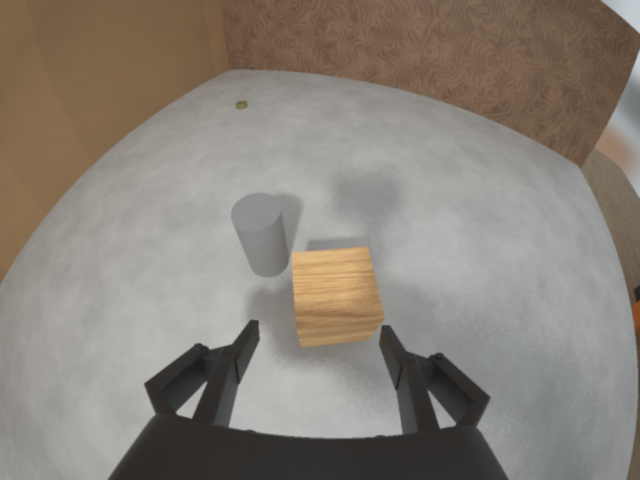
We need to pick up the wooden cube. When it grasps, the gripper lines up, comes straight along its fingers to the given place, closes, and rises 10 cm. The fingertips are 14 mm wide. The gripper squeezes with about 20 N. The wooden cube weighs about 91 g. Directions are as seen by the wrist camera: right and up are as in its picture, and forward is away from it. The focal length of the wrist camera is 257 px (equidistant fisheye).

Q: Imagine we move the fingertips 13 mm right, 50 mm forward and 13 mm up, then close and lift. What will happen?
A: It's held firmly, and lifts cleanly.

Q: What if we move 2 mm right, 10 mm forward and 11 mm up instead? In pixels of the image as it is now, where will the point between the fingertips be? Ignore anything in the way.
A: (323, 312)

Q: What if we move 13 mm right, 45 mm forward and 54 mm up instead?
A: (337, 242)

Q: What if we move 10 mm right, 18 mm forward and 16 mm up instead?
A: (334, 300)

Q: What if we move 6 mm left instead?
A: (310, 334)

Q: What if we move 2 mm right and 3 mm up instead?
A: (322, 328)

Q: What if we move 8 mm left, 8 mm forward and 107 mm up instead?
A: (306, 155)

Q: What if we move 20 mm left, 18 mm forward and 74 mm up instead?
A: (288, 210)
